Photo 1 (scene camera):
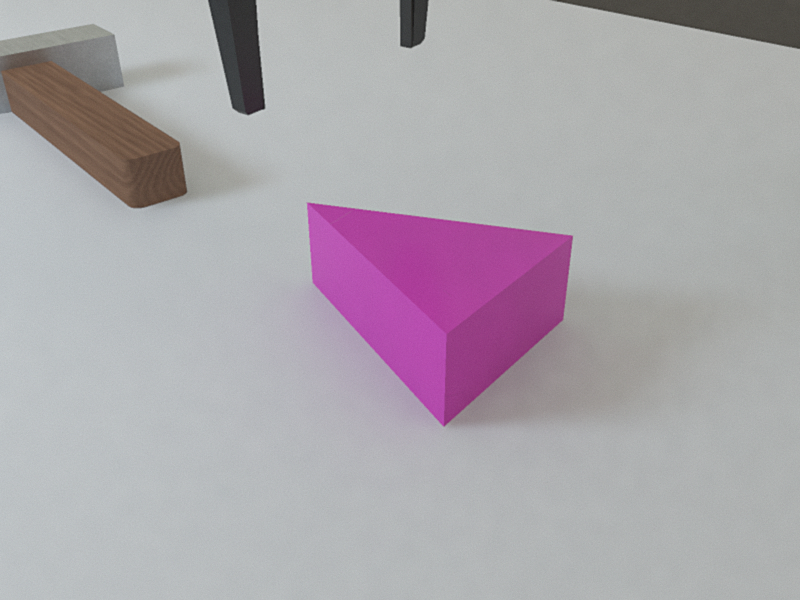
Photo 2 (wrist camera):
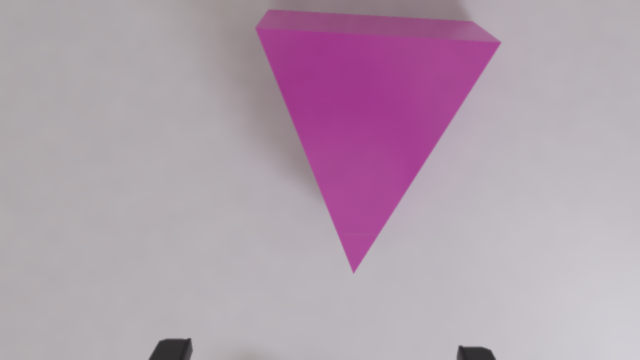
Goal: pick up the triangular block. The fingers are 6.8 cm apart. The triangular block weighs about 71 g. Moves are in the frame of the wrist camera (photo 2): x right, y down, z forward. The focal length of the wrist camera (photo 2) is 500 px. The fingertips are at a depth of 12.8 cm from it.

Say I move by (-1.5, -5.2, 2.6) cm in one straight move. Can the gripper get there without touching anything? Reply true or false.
false

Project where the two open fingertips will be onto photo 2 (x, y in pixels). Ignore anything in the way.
(163, 148) and (384, 152)

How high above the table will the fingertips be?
2.5 cm
